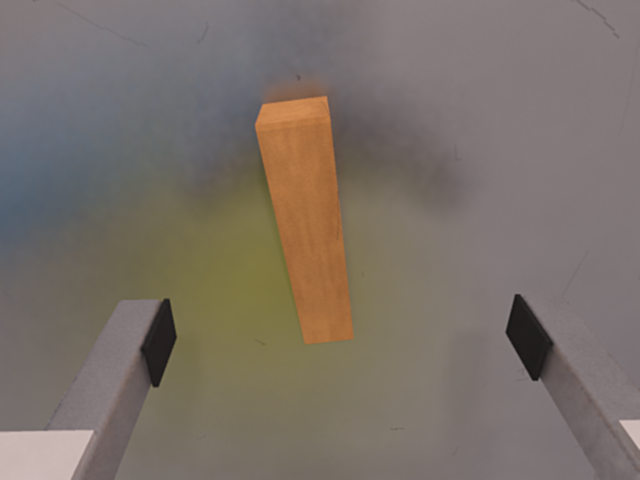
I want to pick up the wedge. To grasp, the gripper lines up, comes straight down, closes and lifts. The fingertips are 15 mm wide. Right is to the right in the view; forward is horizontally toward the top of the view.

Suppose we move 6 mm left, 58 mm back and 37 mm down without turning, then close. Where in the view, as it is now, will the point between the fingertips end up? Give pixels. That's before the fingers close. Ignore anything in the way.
(319, 366)

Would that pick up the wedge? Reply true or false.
false

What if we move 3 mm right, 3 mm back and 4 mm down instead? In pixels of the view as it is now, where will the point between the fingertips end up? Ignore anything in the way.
(352, 316)

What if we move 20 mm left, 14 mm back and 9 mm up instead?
(278, 372)

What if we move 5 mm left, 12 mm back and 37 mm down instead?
(324, 281)

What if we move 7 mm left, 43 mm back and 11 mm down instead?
(319, 388)
